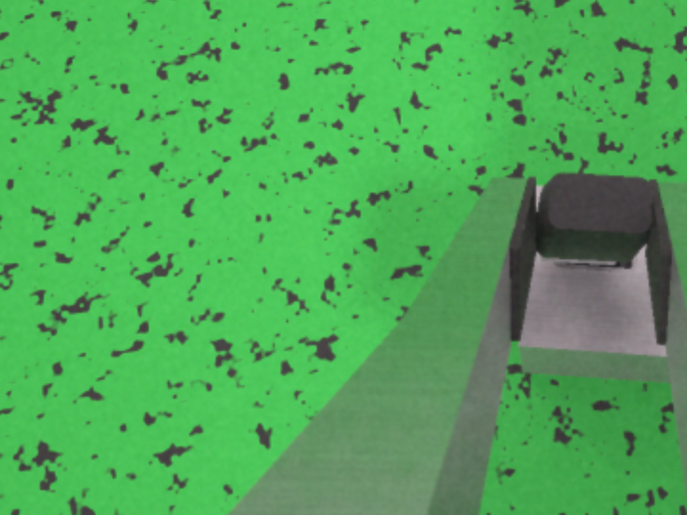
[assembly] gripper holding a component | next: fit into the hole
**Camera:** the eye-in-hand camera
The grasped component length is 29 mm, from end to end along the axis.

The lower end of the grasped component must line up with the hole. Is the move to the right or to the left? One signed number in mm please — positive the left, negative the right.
-3

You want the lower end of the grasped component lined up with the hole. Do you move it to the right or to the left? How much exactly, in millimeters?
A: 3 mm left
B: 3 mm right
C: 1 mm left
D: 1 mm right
B

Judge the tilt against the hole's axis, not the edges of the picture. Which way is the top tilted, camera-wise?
Toward the camera.

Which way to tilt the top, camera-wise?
Away from the camera.

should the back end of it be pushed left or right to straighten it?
left

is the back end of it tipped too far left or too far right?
right

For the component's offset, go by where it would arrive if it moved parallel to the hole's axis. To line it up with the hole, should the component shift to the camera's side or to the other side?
the other side

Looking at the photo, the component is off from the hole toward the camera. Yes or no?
Yes

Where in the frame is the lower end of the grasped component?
(578, 249)

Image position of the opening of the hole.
(595, 251)

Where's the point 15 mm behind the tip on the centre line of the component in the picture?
(588, 228)

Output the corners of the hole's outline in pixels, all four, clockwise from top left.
(559, 233), (634, 239), (632, 269), (556, 263)

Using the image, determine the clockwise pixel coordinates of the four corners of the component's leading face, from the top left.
(541, 233), (616, 237), (615, 265), (540, 261)

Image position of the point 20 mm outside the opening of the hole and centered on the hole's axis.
(604, 213)

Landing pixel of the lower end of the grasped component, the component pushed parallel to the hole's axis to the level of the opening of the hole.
(576, 260)
